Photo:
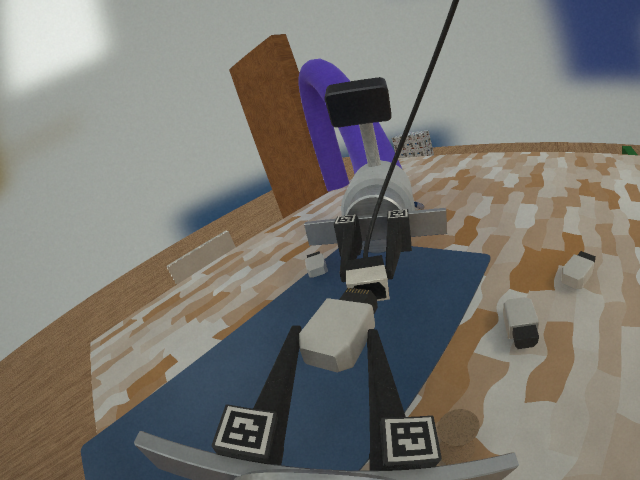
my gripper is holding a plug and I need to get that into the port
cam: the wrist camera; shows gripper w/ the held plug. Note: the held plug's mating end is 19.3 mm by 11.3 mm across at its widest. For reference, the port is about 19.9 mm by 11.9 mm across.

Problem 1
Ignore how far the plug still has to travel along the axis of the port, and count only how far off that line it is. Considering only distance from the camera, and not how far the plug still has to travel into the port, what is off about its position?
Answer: It is too close to the camera
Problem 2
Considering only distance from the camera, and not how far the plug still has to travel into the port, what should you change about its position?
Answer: Move it farther from the camera
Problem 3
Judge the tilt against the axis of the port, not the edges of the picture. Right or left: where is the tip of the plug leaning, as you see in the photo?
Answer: right
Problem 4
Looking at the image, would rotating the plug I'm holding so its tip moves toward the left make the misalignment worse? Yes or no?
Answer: No
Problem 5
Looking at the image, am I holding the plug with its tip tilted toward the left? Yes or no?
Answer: No
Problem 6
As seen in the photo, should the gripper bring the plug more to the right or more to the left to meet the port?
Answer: It should bring it more to the right.
